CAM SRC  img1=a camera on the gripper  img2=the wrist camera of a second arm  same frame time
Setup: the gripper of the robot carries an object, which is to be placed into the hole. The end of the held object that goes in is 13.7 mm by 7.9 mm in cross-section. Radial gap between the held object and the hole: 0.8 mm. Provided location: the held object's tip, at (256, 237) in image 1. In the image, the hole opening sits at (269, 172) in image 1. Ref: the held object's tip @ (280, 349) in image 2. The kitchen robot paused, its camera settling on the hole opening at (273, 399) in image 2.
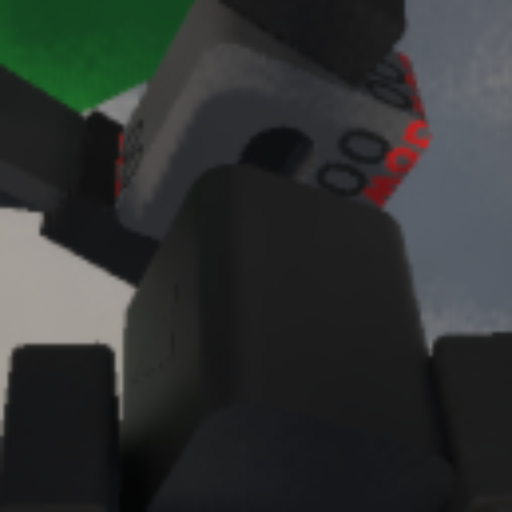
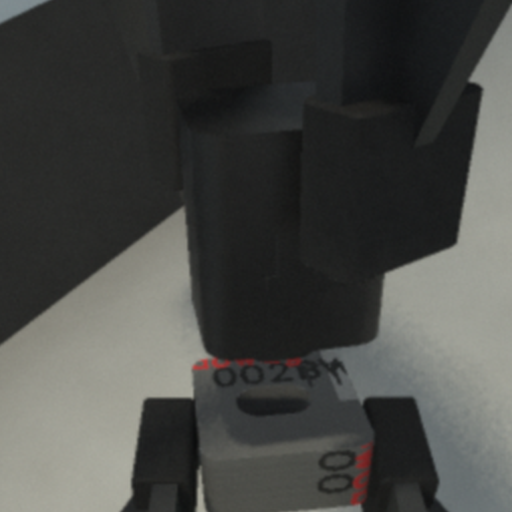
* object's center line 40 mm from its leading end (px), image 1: (277, 481)
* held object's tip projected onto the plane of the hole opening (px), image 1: (250, 169)

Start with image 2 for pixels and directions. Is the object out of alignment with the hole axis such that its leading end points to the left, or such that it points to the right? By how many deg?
right, 1°
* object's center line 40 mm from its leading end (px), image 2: (282, 141)

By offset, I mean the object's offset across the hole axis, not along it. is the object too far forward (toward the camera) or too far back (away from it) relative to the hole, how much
too far forward, 2 mm

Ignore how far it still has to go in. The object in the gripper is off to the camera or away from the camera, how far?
To the camera, 2 mm.

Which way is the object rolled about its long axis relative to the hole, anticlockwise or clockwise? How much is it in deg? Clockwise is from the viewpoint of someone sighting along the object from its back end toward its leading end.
anticlockwise, 3°
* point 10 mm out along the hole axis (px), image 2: (274, 360)
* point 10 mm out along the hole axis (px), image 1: (274, 219)

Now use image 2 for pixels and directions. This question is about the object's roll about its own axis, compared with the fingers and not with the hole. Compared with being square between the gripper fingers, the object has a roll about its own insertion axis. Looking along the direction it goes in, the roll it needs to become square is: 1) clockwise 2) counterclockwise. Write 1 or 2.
2

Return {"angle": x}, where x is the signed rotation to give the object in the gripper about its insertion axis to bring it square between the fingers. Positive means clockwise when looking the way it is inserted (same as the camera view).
{"angle": -24}
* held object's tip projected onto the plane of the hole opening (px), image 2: (279, 407)

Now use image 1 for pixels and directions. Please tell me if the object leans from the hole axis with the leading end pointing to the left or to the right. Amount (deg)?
0°

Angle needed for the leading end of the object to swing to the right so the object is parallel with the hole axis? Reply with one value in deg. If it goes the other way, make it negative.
0
